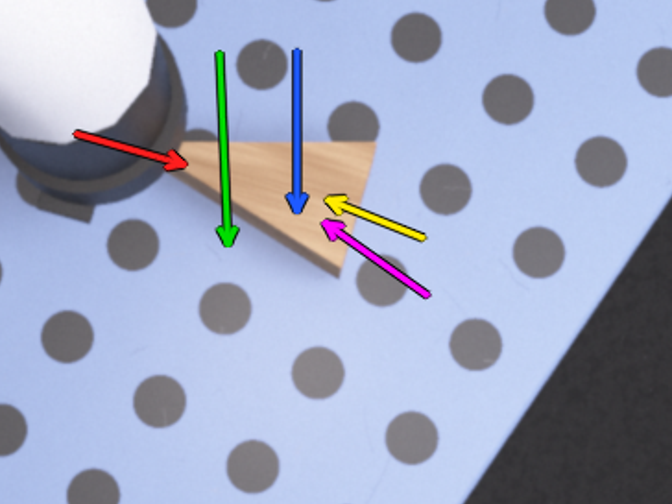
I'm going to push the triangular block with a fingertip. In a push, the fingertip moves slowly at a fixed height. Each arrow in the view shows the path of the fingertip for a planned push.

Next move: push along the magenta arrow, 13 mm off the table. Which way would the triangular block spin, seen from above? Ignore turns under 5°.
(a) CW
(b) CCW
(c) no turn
c

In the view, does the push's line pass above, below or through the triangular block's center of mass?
Through it

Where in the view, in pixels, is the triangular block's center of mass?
[286, 192]
